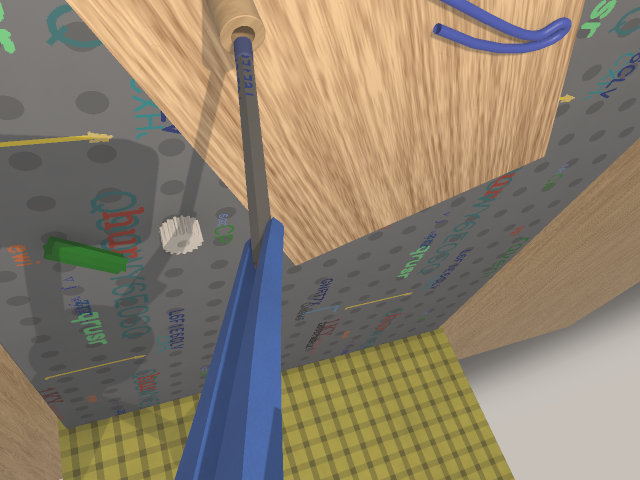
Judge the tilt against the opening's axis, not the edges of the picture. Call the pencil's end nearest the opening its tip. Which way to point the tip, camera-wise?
Toward the camera.

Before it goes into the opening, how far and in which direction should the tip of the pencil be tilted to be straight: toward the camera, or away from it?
4° toward the camera

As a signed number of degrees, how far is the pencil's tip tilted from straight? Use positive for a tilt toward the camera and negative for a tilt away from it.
-4°

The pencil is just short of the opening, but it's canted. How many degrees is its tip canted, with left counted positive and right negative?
-10°

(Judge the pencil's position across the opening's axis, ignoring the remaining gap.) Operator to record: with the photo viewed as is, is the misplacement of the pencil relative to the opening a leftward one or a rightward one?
Leftward

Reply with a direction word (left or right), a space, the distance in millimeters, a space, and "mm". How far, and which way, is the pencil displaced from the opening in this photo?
left 1.2 mm
